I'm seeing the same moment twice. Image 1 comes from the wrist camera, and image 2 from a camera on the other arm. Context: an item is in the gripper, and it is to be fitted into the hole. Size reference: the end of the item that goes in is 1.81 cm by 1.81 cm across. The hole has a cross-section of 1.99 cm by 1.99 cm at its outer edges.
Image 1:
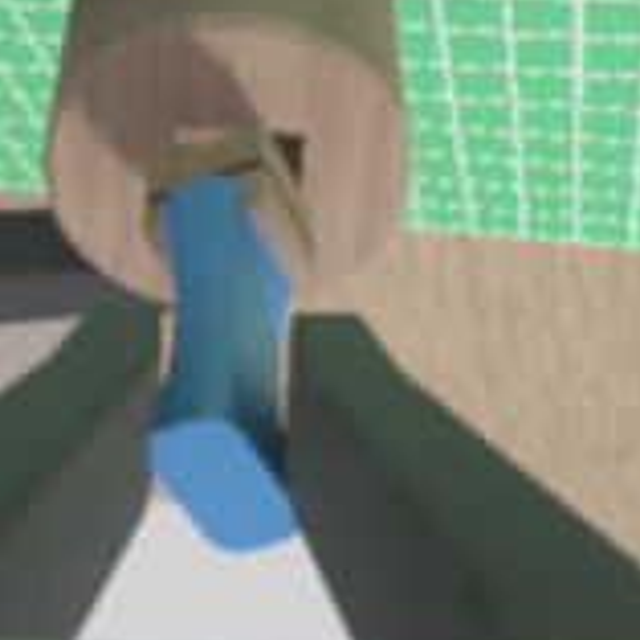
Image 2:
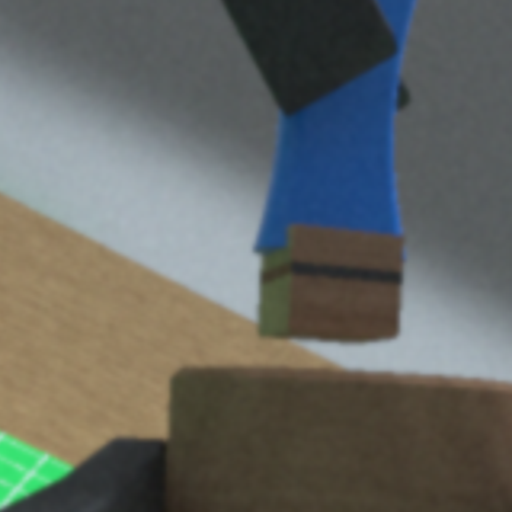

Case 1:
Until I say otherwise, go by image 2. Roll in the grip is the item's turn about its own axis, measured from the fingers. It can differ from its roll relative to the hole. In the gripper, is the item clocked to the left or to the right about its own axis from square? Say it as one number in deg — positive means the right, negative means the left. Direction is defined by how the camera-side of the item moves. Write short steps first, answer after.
Across its leading end, its midline runs from (274, 334) to (375, 341)
Square in the fingers, that would run from (273, 336) to (379, 340)
So it's rolled about 27° to the right
Answer: 27

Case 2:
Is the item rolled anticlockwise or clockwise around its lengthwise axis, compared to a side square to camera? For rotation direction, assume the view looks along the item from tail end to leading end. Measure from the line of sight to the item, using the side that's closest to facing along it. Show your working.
Across its leading end, its midline runs from (274, 334) to (375, 341)
Square to the camera, that would run from (272, 335) to (379, 340)
So it's rolled about 18° anticlockwise
Answer: anticlockwise

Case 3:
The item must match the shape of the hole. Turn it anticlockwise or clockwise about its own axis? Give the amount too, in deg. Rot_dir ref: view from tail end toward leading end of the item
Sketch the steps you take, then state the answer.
Across its leading end, its midline runs from (274, 334) to (375, 341)
Matched to the hole, that would run from (273, 336) to (379, 340)
So it's rolled about 27° anticlockwise
Answer: clockwise, 27°
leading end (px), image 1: (232, 186)
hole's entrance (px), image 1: (236, 184)
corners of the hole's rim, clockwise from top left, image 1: (170, 128), (305, 133), (297, 237), (170, 232)
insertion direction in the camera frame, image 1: [0.01, -0.70, 0.71]
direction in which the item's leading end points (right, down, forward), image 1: [0.01, -0.70, 0.71]
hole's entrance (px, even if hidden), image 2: (352, 377)
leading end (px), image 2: (325, 338)
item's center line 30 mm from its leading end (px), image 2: (334, 150)
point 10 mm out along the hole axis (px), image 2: (355, 315)
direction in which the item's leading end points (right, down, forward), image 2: [-0.05, 1.00, 0.03]
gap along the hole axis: 6.1 mm
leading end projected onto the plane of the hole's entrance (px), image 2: (324, 376)
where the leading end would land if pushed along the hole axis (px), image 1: (233, 160)

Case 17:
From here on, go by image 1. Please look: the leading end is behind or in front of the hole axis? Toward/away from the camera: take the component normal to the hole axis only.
in front

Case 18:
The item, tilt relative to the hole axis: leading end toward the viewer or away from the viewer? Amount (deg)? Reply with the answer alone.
0°
